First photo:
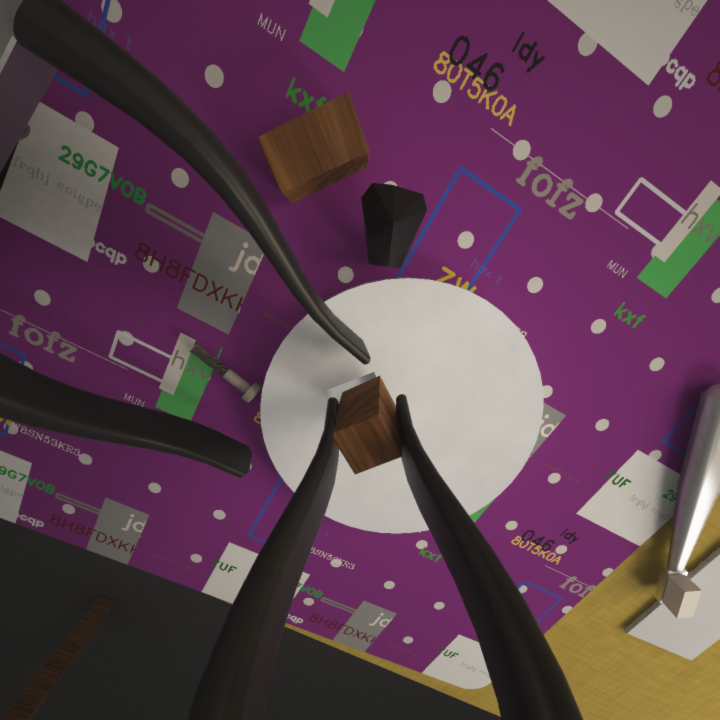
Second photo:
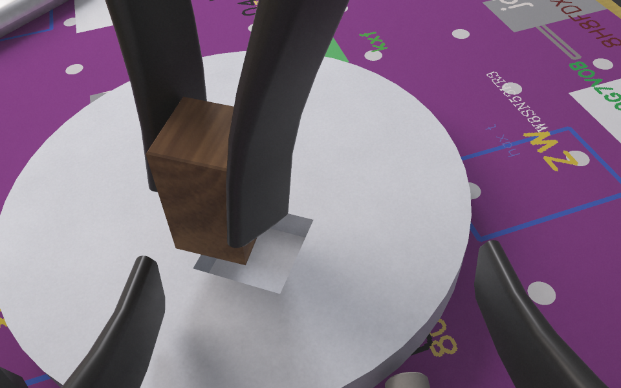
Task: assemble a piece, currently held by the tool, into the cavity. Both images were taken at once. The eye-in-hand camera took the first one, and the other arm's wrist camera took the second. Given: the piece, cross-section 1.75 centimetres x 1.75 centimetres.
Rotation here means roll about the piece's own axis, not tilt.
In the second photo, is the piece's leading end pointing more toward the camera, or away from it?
Away
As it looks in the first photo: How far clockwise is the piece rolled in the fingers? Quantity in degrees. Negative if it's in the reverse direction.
-25
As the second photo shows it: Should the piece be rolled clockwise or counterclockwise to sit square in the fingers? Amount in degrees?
25° clockwise
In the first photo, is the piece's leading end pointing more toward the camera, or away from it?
Away
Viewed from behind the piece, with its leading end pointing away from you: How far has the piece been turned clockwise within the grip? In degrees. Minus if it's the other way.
-25
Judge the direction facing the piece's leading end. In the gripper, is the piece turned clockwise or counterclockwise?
Clockwise
